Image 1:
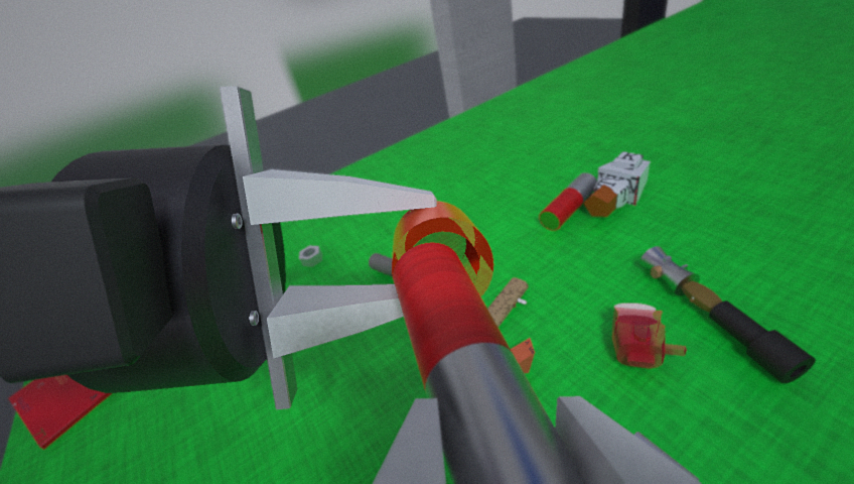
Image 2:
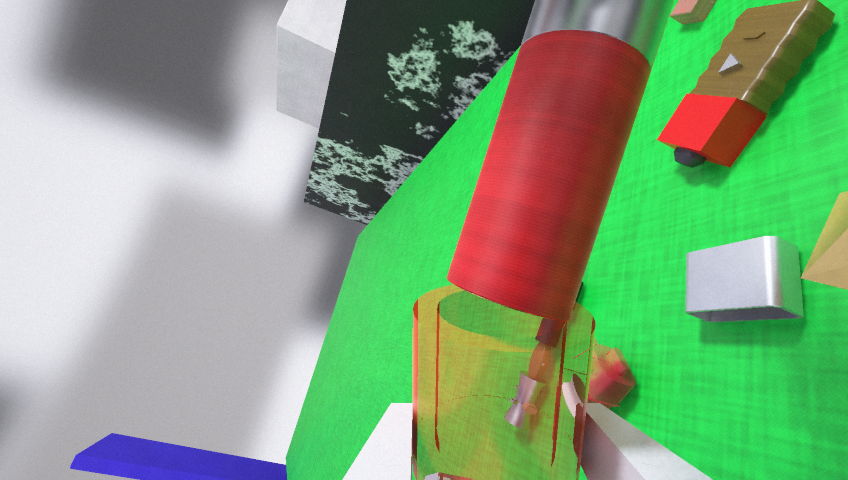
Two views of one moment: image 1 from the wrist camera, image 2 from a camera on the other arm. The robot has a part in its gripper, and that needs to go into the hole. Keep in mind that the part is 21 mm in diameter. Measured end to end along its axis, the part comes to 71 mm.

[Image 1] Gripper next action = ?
Tilt the part's back end 5.9 degrees to the left and 18.9 degrees nearer to the camera, pivoting on its tip. Move the part 5.1 mm to the right and 1.5 mm further from the camera. Then push it straight in.
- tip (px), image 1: (426, 271)
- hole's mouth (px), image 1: (443, 267)
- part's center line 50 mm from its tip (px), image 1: (487, 415)
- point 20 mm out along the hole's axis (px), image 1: (450, 291)
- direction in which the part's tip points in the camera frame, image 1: [-0.24, -0.51, 0.83]
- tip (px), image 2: (505, 299)
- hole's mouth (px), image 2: (500, 309)
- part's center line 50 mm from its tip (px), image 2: (598, 11)
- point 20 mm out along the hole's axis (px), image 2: (506, 201)
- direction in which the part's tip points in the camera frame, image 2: [-0.30, 0.95, 0.03]
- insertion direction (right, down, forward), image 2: [-0.01, 0.98, 0.21]
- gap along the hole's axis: 4.0 mm
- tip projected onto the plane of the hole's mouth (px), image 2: (503, 321)
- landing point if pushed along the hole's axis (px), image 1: (426, 267)

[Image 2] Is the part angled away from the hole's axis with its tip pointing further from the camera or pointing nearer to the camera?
nearer

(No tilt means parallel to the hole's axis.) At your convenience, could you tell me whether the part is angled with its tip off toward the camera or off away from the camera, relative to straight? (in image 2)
Toward
